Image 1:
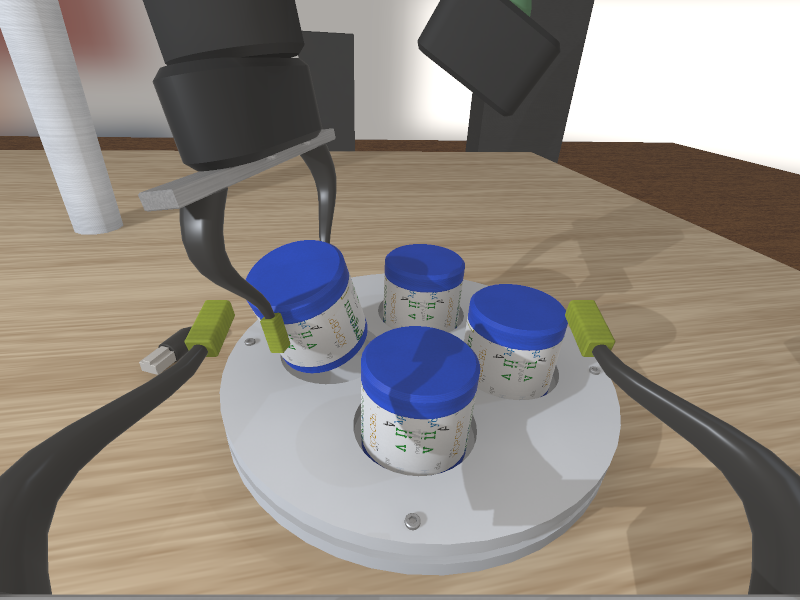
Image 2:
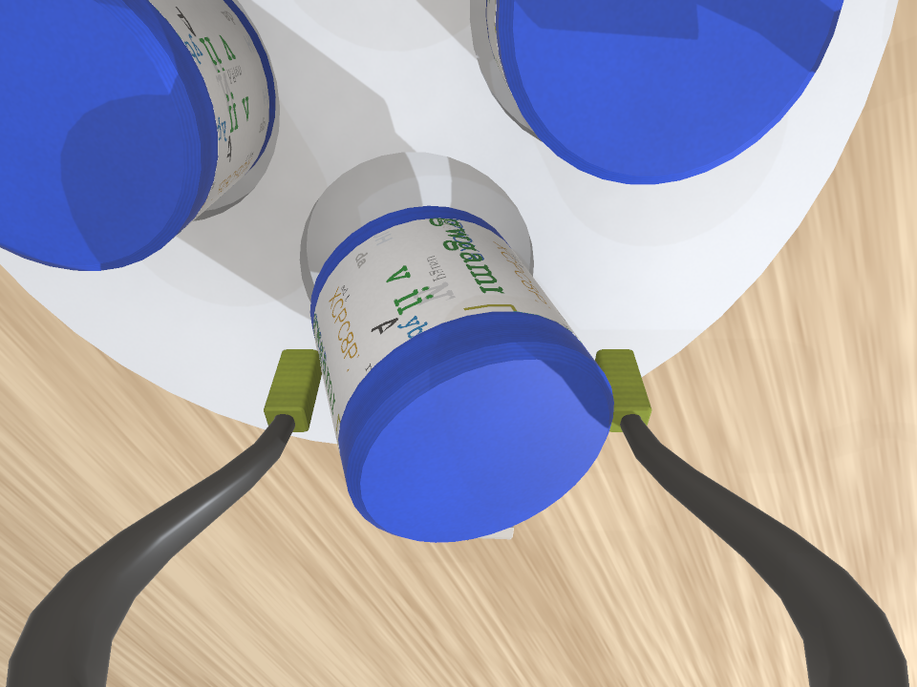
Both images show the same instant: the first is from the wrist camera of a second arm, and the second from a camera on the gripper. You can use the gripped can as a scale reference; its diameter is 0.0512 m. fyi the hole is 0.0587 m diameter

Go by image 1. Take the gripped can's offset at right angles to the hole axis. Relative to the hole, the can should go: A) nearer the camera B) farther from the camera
A
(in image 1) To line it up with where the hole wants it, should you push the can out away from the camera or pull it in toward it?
Pull in
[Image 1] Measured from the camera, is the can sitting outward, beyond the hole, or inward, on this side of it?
Outward
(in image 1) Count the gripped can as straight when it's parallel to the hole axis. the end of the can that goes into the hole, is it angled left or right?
right
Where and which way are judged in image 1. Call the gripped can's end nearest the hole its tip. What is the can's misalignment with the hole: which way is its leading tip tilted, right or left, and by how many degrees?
Right, 15 degrees
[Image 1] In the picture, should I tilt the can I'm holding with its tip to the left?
Yes
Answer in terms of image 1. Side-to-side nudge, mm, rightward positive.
3.7 mm
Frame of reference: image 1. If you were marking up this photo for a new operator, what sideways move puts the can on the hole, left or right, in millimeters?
Right, 3.7 mm
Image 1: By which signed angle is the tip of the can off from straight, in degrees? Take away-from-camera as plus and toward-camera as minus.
+13°
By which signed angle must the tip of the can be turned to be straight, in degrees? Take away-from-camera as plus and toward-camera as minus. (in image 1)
-13°
